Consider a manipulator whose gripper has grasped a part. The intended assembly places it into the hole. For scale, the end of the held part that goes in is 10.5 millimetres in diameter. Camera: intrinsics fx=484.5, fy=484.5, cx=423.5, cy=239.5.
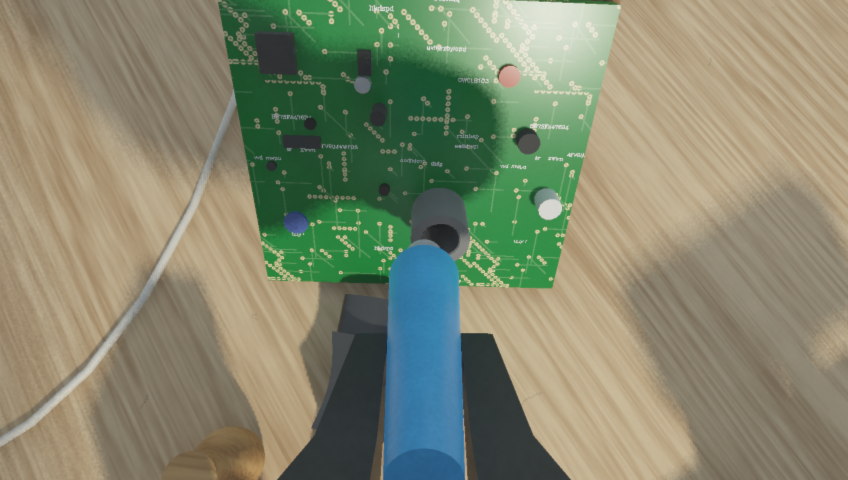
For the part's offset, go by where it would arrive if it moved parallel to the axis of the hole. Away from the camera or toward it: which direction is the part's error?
Toward the camera.
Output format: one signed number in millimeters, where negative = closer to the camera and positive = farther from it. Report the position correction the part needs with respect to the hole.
1
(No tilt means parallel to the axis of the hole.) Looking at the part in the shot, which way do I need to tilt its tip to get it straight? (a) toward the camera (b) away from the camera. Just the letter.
a
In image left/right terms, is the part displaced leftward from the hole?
Yes
